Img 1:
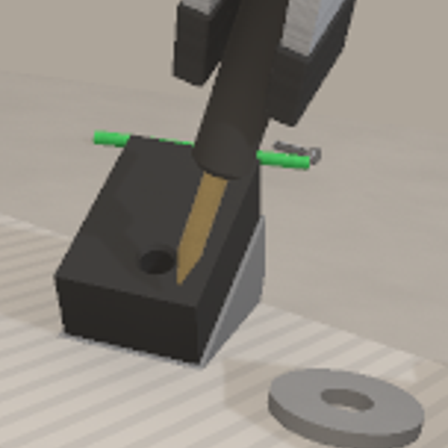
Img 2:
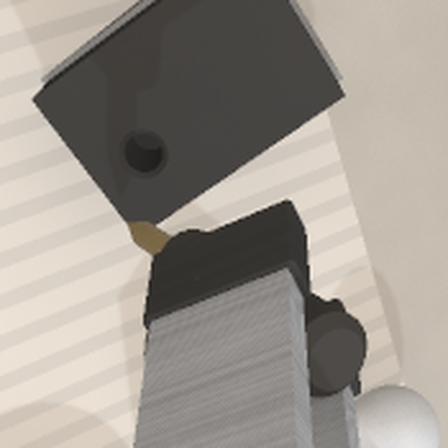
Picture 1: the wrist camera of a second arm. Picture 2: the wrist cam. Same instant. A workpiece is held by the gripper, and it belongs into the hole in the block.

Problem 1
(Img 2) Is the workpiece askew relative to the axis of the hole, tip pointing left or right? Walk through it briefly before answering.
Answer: Tip at (129, 224)
50 mm back along its center line: (229, 290)
If it were straight, that would be at (104, 313)
The difference has a component of 113.5 px right
At about 5.51 px/mm, that's 113.5 / 5.51 = 20.6 mm
Its rear end leans asin(20.6 / 50) = 24° that way, so its tip points left
=> Left
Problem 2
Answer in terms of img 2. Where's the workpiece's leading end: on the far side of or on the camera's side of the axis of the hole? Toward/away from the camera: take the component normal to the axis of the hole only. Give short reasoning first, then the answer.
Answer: Img 2: tip at (129, 224), hole at (143, 154)
Img 1: tip at (178, 283), hole at (156, 259)
Let g be the gap along the axis, d the offset away from img 2's camera, and s the offset to the right in img 2
s ≈ 1.4 mm
In img 2 it looks 15.7 mm out along the axis: 0.26 g + 0.97 d - 0.01 s = 15.7
In img 1 it looks -6.3 mm out along the axis: 0.7 g - 0.69 d + 0.17 s = -6.3
Solving: g = 5.2 mm, d = 14.8 mm
=> Far side
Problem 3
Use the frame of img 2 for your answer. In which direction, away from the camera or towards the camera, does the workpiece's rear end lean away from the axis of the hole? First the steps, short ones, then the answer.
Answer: Tip at (129, 224)
50 mm back along its center line: (229, 290)
If it were straight, that would be at (104, 313)
The difference has a component of 46.9 px towards the camera
At about 5.09 px/mm, that's 46.9 / 5.09 = 9.2 mm
Its rear end leans asin(9.2 / 50) = 11° that way, so its tip points away from the camera
=> Towards
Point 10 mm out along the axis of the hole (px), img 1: (153, 230)
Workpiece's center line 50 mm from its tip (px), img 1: (245, 90)
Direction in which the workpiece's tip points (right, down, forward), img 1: [-0.28, 0.80, 0.54]
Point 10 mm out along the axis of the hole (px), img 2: (139, 166)
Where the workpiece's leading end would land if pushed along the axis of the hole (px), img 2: (131, 217)
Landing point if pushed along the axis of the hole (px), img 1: (179, 298)
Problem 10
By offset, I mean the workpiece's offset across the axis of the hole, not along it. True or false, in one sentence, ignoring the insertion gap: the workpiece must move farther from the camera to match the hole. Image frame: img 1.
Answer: True, it must move farther from the camera.
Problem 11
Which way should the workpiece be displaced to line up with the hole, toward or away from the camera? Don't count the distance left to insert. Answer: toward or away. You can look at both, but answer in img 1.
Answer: away
